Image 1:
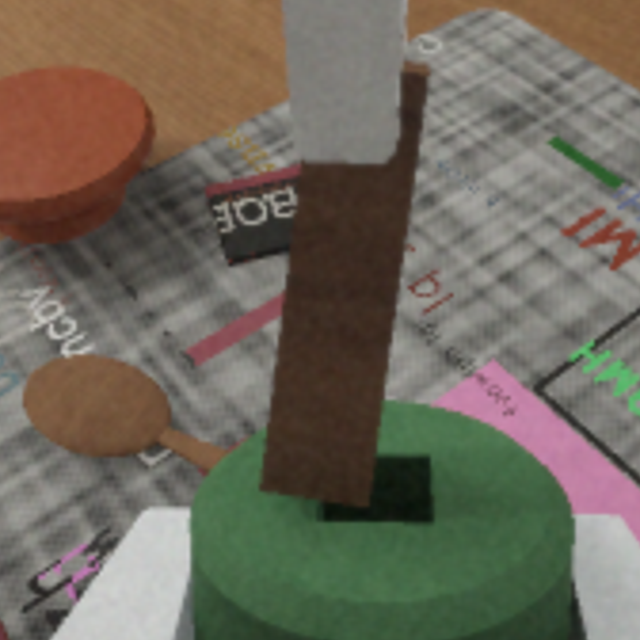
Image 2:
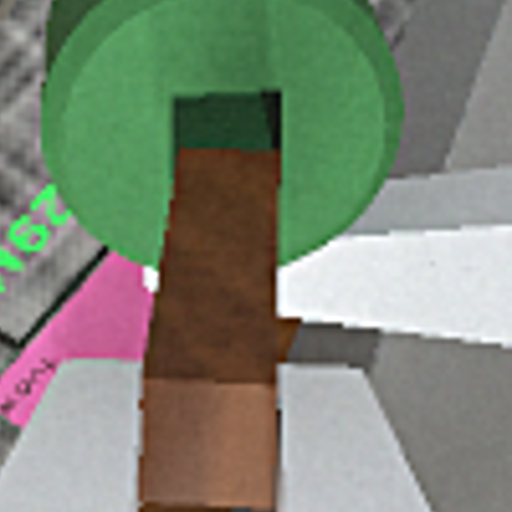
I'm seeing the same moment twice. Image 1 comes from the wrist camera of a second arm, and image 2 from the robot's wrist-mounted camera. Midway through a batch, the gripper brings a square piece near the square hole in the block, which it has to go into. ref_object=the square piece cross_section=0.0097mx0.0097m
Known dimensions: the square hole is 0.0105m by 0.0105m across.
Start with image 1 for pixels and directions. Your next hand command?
Tilt the square piece's tail end 7° to the left and 7° toward the viewer, pivoting on its tip. Roll it 2° anticlockwise, as seen from its tail end. Shift the square piece 5.3 mm to the right. Then slide it straight in.
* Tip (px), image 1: [318, 474]
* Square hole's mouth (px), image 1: [376, 487]
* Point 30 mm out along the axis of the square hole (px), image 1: [378, 177]
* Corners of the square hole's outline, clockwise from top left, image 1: [322, 454], [430, 455], [435, 523], [315, 521]
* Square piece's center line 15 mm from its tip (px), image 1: [339, 317]
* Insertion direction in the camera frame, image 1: [-0.01, 0.97, 0.26]
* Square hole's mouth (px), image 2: [226, 141]
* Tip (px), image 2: [228, 196]
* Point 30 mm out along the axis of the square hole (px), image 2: [260, 349]
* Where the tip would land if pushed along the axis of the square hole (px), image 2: [227, 188]
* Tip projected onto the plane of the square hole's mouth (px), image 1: [318, 486]
